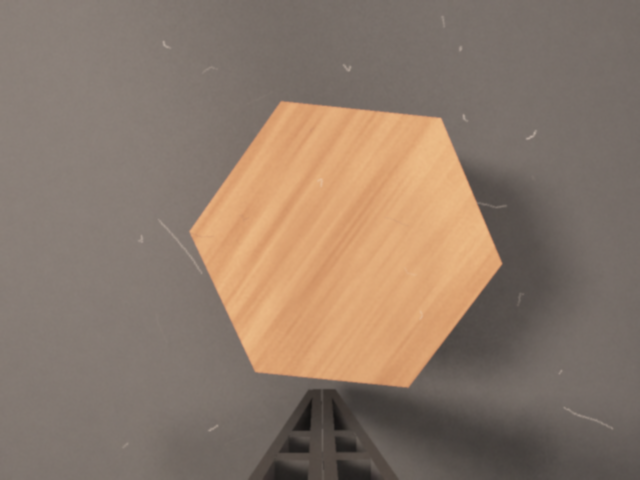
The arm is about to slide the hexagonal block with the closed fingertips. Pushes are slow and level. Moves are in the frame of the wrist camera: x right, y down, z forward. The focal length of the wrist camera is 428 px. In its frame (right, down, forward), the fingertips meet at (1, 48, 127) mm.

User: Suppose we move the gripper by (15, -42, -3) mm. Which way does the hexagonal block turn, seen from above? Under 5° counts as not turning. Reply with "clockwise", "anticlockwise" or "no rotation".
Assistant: anticlockwise

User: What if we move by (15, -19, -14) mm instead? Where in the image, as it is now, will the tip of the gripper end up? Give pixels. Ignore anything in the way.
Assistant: (378, 349)
